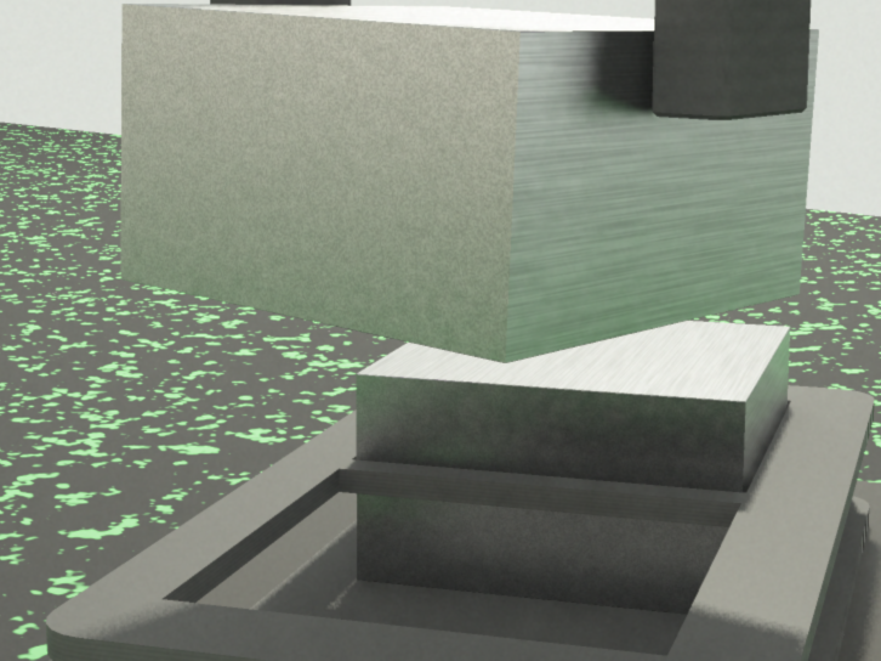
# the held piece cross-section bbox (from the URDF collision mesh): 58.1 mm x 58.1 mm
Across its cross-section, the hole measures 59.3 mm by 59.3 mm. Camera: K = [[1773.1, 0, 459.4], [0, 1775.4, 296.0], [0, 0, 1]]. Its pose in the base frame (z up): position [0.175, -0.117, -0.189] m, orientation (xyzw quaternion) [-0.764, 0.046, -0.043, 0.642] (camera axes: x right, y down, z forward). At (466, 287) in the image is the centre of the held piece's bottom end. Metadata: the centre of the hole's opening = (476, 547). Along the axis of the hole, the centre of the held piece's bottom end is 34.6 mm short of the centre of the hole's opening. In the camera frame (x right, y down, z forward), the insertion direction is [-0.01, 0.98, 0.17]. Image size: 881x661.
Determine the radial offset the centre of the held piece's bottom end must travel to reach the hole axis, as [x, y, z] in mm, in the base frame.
[2.4, 6.0, 0.0]
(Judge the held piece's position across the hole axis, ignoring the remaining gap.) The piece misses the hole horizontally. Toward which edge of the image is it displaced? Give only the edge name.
left
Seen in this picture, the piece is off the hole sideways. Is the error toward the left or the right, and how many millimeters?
Toward the left, 2 mm
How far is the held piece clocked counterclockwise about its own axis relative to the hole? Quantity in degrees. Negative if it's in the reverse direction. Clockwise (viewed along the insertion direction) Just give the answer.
-23
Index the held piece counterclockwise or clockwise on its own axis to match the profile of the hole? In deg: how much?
counterclockwise, 23 degrees
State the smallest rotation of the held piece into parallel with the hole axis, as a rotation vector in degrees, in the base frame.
[-1, -2, 0]
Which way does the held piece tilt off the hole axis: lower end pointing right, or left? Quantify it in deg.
left, 2 degrees
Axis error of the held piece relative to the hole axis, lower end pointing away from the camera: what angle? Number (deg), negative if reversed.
1
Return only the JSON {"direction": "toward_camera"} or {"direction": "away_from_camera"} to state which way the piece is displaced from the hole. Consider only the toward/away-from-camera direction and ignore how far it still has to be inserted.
{"direction": "toward_camera"}
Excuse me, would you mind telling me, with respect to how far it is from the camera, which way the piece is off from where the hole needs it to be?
Too near the camera
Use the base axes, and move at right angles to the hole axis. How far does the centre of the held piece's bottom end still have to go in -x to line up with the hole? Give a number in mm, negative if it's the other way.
-2
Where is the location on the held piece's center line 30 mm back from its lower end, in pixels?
(476, 35)
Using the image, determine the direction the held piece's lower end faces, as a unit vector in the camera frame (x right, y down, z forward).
[-0.04, 0.98, 0.18]
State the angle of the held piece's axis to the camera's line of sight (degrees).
80 degrees
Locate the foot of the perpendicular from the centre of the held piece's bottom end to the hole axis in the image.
(478, 278)
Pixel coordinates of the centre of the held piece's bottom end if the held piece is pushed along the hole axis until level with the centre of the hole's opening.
(464, 562)
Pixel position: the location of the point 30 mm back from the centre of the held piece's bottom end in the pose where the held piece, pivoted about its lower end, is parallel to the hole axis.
(467, 35)
